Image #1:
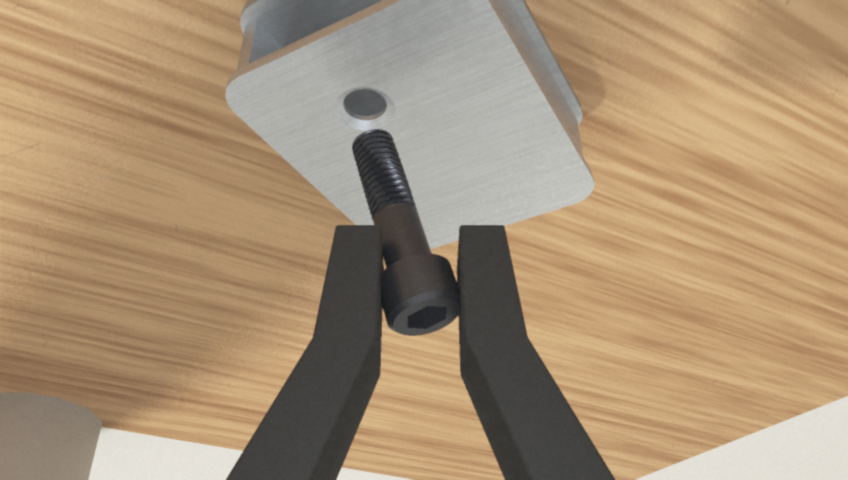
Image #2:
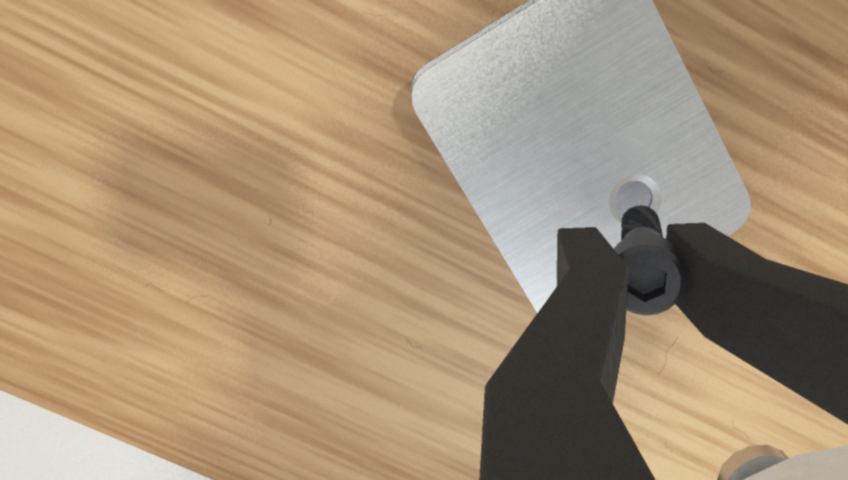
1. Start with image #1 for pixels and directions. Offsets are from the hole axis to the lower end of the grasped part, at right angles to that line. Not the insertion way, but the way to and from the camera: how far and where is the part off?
2 mm too close to the camera
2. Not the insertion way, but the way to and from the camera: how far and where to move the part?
2 mm farther from the camera
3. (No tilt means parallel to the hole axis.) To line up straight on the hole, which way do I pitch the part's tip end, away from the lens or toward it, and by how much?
Toward the lens, 2°
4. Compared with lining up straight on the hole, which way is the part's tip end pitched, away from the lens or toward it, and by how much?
Away from the lens, 2°
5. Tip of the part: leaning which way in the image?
Left
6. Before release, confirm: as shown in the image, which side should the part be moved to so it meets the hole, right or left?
Left
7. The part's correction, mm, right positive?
-2 mm
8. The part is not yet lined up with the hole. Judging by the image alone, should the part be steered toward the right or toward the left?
Toward the left
